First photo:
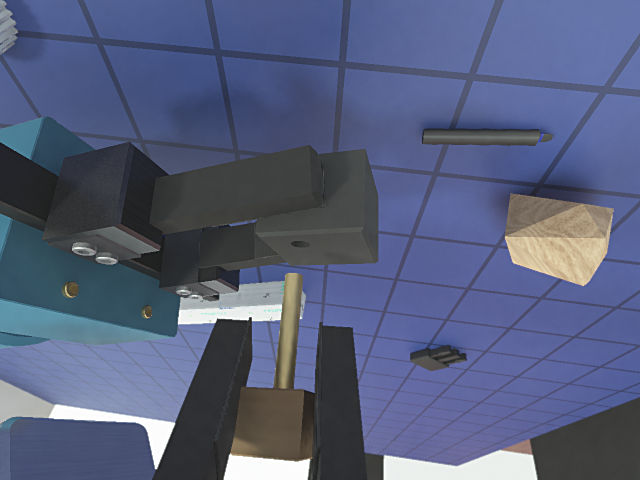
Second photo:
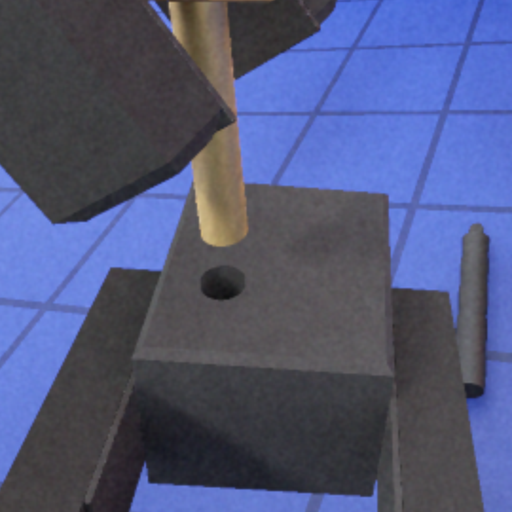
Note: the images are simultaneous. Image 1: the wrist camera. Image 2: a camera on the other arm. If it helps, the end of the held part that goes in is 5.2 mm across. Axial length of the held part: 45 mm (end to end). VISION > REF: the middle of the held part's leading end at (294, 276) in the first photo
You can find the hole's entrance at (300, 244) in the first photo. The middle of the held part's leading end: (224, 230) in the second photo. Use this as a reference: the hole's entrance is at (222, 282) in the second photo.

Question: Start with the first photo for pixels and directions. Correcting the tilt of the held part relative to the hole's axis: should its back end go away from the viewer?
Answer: yes
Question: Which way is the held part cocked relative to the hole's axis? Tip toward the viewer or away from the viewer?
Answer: away
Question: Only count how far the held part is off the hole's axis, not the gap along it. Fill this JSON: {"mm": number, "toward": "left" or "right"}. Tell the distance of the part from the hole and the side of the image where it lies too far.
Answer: {"mm": 0.9, "toward": "left"}
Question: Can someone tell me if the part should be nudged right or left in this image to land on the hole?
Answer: It should be nudged right.
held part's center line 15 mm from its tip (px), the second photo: (211, 117)
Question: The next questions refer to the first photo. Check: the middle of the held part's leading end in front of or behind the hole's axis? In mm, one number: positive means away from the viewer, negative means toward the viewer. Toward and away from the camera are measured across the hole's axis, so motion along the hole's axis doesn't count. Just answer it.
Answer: +0.9
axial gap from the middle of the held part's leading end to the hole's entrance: 9.5 mm
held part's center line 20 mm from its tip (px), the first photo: (287, 347)
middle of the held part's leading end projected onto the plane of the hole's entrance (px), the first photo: (297, 245)
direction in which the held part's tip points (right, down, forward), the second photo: [-0.01, 0.85, 0.53]
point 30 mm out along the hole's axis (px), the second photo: (217, 65)
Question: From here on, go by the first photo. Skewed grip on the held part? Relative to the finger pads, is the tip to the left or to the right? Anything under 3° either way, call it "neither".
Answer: neither
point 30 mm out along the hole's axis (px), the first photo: (291, 349)
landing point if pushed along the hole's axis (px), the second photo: (226, 290)
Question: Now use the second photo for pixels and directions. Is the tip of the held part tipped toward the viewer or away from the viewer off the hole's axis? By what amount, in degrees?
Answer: 2° toward
